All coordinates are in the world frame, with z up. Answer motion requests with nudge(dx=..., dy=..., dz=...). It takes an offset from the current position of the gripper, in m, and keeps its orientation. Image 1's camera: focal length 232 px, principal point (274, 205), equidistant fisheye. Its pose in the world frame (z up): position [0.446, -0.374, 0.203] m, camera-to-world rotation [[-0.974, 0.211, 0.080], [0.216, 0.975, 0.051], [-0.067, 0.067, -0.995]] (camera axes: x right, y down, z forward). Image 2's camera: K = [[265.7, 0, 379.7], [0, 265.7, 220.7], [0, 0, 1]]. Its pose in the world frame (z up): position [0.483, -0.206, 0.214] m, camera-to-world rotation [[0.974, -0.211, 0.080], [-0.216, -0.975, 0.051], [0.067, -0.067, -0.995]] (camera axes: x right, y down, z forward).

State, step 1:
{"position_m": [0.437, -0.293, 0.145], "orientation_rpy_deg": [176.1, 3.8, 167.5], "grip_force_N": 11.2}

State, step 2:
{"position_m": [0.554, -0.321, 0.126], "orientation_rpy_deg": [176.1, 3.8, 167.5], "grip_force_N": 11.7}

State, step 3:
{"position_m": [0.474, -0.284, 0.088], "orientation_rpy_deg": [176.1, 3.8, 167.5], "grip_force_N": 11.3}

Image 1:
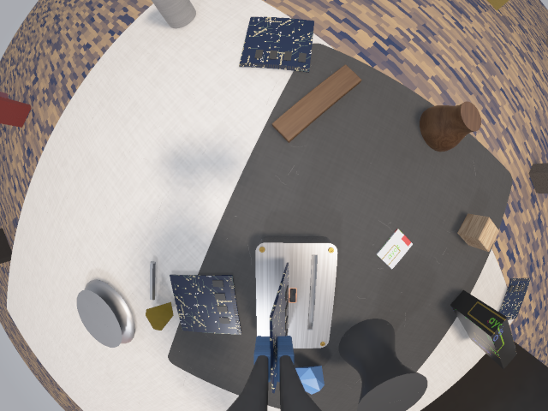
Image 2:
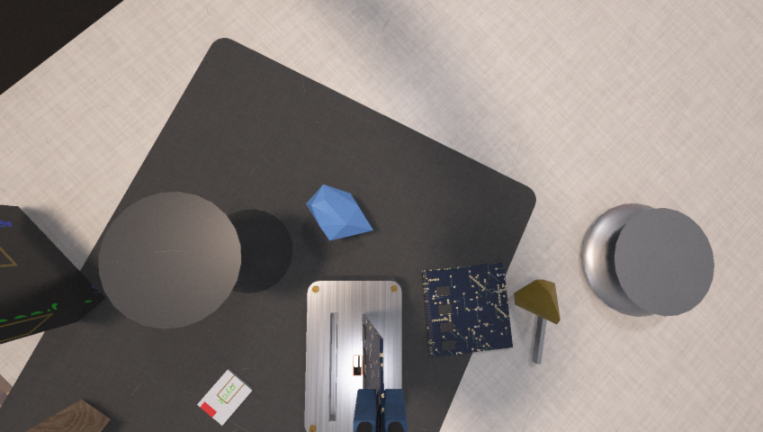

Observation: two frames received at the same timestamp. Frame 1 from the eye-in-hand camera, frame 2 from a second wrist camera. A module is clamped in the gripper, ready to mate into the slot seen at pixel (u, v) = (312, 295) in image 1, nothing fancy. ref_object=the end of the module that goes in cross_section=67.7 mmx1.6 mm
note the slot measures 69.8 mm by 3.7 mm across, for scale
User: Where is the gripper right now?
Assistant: [0.474, -0.284, 0.088]

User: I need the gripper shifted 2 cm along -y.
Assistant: nudge(dx=0.000, dy=-0.020, dz=0.000)

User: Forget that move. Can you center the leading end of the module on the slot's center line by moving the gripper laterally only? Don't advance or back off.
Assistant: nudge(dx=-0.020, dy=0.003, dz=0.000)

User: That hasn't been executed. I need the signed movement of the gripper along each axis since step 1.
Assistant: [0.037, 0.009, -0.057]
